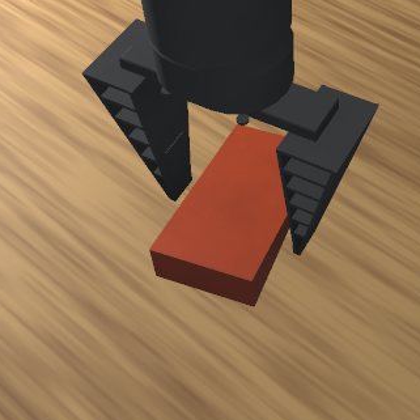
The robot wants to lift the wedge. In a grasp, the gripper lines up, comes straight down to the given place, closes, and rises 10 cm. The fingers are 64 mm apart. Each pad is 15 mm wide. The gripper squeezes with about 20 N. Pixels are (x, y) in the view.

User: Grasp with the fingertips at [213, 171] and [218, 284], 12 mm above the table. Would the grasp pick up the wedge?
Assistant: No
